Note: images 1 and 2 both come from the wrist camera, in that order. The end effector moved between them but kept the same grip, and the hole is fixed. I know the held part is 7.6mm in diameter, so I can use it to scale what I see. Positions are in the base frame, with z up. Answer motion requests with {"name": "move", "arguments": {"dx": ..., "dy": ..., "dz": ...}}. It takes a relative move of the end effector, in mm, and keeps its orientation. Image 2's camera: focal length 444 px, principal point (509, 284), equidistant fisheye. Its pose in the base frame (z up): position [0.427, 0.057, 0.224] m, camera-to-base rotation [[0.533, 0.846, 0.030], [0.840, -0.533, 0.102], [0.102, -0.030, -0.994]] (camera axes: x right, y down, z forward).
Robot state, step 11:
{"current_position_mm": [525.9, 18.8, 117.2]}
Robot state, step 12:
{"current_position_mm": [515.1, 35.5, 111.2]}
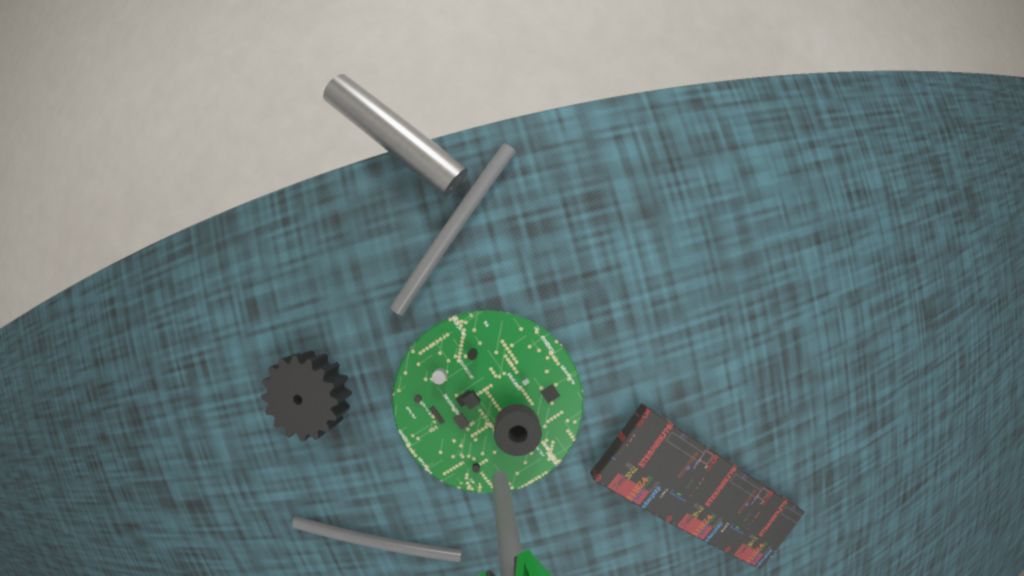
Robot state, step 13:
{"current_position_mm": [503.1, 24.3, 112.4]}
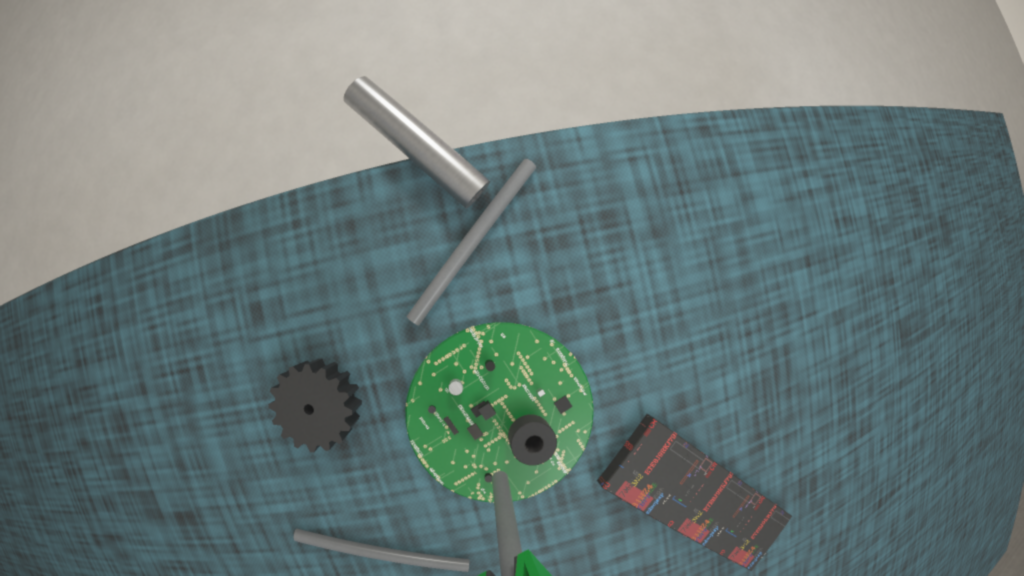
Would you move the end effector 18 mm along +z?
{"name": "move", "arguments": {"dx": 0.0, "dy": 0.0, "dz": 18.0}}
